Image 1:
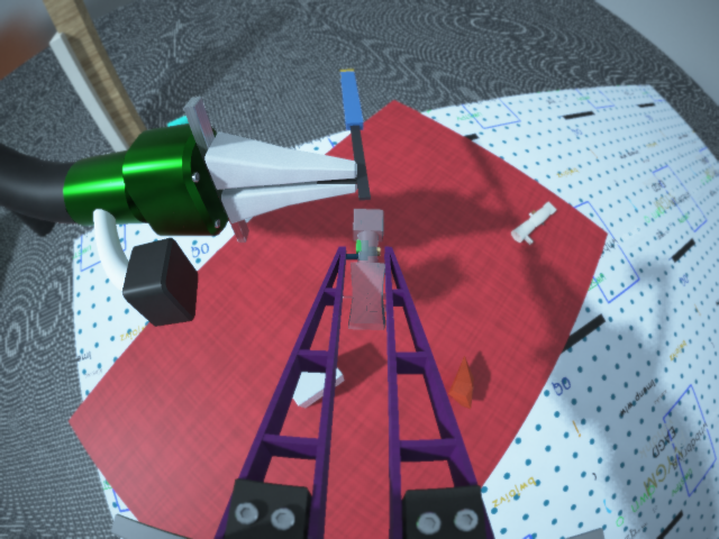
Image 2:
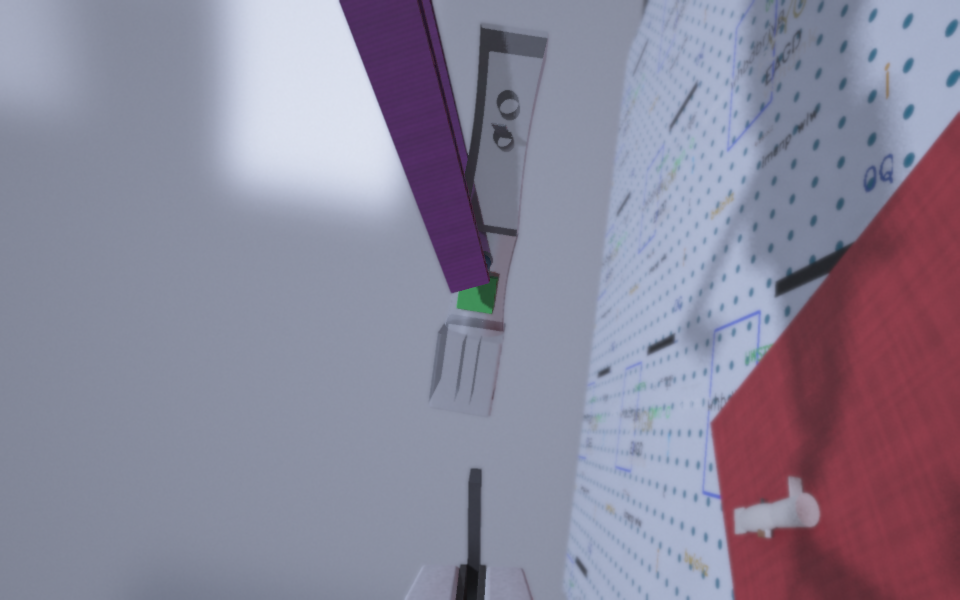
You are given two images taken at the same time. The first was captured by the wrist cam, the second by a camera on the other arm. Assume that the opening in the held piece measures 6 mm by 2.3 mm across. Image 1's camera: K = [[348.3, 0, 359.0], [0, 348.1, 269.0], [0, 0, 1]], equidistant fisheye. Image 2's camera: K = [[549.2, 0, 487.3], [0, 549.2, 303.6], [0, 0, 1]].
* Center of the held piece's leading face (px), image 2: (463, 397)
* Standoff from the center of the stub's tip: 12.1 mm
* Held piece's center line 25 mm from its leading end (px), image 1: (367, 265)
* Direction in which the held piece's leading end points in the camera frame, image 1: [0.02, -0.90, 0.43]
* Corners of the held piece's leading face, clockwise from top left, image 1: (354, 208), (383, 209), (381, 221), (353, 219)
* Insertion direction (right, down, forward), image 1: [-0.08, -0.83, 0.55]
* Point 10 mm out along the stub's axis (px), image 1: (366, 214)
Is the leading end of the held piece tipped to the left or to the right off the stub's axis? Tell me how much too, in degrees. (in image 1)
Right, 7 degrees
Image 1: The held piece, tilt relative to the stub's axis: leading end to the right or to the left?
Right
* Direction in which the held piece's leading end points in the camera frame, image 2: [-0.15, 0.97, 0.21]
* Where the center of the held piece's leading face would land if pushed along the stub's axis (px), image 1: (365, 195)
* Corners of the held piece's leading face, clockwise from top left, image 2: (441, 378), (496, 387), (489, 419), (426, 408)
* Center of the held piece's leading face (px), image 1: (368, 214)
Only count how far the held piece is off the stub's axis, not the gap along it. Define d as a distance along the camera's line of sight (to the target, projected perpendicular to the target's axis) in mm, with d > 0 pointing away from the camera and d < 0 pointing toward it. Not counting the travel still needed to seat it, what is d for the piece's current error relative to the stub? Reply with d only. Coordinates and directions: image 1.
-1.8
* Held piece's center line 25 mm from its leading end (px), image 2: (487, 235)
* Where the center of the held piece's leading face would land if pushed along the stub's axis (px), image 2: (463, 473)
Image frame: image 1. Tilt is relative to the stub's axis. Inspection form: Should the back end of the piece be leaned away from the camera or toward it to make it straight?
The back end should be leaned 7° toward the camera.
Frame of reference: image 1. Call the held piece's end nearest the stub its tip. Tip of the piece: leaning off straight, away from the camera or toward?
Toward
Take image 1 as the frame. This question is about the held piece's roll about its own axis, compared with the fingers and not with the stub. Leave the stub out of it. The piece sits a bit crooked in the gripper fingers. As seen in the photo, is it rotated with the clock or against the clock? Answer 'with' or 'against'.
with
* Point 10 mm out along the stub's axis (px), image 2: (475, 411)
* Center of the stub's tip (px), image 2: (475, 475)
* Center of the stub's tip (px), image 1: (364, 198)
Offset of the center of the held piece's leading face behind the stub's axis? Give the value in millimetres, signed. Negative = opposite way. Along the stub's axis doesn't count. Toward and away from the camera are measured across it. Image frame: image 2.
0.6
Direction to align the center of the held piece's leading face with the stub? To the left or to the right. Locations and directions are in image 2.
Right
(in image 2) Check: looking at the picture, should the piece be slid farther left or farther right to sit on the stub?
Farther right
